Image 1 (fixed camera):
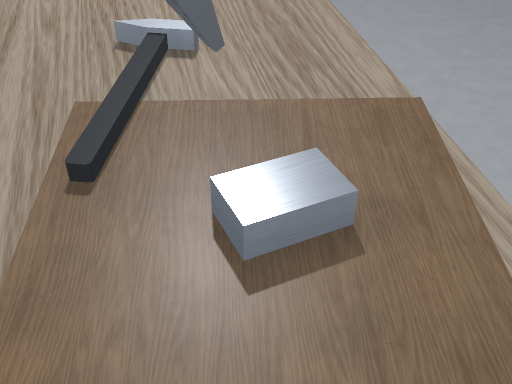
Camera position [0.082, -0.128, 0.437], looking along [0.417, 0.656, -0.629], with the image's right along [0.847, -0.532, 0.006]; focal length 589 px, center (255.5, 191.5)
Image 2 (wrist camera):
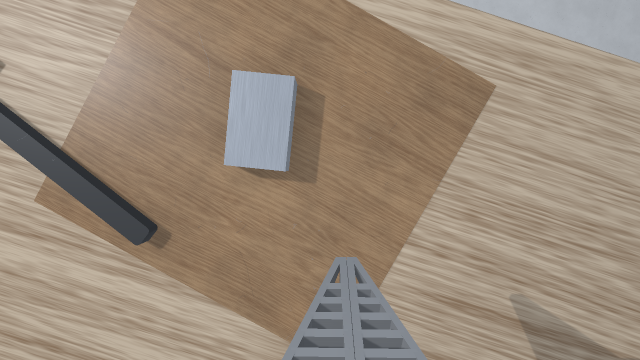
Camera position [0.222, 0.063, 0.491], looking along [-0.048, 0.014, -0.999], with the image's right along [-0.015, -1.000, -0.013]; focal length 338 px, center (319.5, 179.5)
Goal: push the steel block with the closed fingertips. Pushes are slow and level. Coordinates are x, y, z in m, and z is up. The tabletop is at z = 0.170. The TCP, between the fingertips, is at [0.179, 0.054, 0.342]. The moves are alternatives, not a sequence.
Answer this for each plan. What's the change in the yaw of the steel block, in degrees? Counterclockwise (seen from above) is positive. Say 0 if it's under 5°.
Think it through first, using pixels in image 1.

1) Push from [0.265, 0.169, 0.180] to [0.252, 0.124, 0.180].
Center of mass: [282, 200]
Path: [249, 165] to [268, 205]
Looking along the push, its line passes 0.008 m right of the center of mass.
Pushing on the right turns it counterclockwise.
Answer: 35

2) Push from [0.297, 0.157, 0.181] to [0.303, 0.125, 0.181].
Center of mass: [282, 200]
Path: [295, 159] to [327, 179]
Looking along the push, its line passes 0.044 m left of the center of mass.
Pushing on the left turns it clockwise.
Answer: -29

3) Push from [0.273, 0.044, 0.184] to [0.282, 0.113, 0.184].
Center of mass: [282, 200]
Path: [371, 262] to [313, 194]
Looking along the push, its line passes 0.023 m right of the center of mass.
Pushing on the right turns it counterclockwise.
Answer: 23
